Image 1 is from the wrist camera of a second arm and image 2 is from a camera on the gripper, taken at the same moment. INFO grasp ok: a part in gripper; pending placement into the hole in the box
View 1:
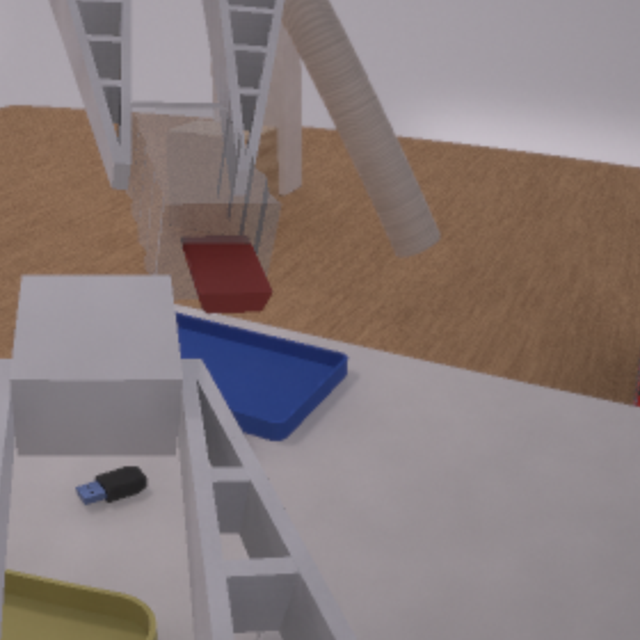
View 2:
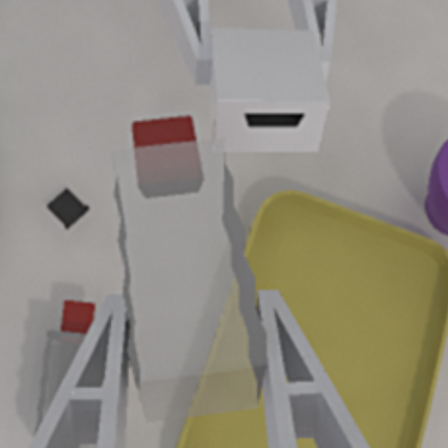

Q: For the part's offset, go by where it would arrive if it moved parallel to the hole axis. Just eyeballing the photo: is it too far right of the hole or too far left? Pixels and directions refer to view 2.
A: It's too far left.
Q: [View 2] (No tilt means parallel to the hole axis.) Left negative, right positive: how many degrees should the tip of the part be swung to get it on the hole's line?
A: 6°
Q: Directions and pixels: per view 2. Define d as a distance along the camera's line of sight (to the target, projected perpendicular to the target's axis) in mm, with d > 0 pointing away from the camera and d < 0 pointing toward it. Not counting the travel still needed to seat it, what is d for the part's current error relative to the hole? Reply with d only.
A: -2.5
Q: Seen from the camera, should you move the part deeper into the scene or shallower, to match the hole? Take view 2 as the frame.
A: Deeper
